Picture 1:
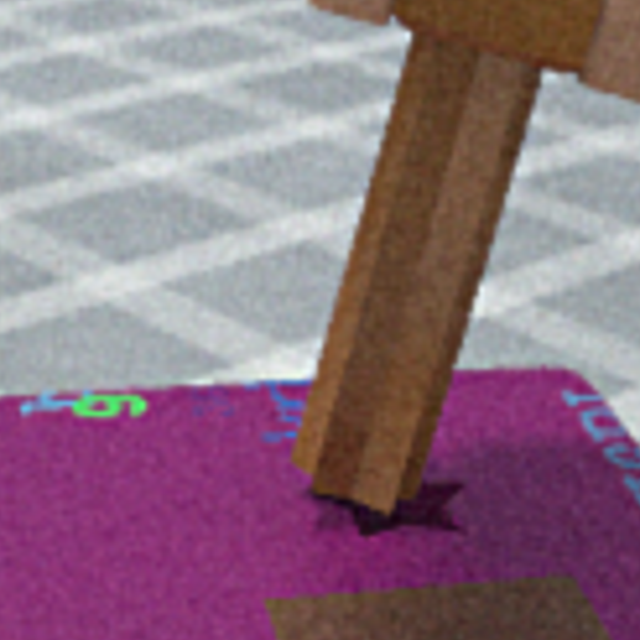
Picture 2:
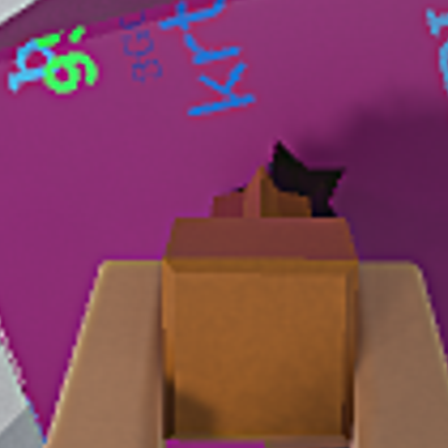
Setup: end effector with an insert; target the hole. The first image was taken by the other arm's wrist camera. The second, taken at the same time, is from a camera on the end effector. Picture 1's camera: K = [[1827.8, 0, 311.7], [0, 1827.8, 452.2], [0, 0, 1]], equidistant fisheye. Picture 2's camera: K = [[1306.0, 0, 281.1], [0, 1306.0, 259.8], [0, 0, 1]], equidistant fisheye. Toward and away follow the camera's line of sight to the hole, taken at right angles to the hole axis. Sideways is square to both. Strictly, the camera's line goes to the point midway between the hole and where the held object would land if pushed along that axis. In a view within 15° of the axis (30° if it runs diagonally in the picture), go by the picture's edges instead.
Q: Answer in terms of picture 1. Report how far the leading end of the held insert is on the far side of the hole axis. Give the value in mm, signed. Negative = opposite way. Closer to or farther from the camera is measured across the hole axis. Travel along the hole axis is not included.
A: -1
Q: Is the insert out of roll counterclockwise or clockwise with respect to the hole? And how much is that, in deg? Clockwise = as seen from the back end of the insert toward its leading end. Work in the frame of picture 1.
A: 16 deg clockwise
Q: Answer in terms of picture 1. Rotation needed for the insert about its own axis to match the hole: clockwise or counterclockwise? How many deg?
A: 16 deg counterclockwise
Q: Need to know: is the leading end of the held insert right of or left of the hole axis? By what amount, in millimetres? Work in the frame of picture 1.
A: 4 mm left
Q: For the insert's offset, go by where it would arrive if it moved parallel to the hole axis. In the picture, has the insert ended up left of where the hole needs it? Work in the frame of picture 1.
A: Yes
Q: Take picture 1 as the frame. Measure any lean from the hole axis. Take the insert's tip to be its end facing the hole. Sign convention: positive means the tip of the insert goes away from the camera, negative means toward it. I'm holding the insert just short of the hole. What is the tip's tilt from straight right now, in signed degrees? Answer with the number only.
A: -11
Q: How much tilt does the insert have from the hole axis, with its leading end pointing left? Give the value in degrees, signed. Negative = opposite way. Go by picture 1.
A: 13
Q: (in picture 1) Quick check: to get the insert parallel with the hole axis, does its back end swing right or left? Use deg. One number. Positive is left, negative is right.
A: 13
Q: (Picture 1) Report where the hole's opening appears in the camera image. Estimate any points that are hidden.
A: [395, 499]
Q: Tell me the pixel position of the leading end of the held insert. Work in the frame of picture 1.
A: [351, 486]
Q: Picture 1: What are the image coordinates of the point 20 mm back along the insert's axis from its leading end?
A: [416, 267]
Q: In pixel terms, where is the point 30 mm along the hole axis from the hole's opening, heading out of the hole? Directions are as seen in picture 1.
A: [414, 175]
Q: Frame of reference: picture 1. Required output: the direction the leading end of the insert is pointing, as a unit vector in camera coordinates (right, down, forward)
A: [-0.27, 0.92, 0.28]
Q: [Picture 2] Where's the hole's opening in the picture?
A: [294, 198]
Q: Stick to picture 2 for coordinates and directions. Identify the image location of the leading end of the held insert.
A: [260, 212]
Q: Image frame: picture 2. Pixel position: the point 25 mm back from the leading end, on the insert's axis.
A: [260, 260]
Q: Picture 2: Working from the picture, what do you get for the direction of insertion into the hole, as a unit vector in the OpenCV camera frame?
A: [0.21, -0.42, 0.88]
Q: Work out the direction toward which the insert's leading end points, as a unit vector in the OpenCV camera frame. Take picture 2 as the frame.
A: [-0.01, -0.24, 0.97]
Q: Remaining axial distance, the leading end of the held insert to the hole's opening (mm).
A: 2 mm
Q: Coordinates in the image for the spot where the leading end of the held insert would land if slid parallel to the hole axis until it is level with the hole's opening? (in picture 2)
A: [264, 206]
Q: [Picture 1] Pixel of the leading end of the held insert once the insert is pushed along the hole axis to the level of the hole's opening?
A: [350, 504]
